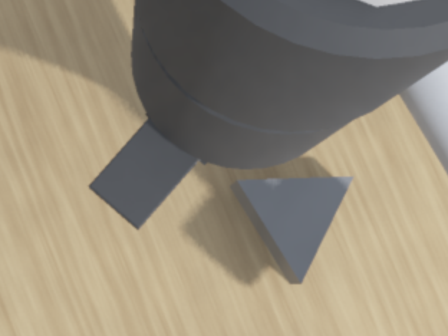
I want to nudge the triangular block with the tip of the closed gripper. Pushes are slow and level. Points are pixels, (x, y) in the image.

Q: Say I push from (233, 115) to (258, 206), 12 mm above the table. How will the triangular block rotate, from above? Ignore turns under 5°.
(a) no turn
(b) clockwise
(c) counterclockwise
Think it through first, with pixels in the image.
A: In the image, it goes mostly down.
The center of mass is at (291, 215).
The push's line passes left of the center of mass.
Pushing down, left of the center of mass, turns it counterclockwise.
Answer: c
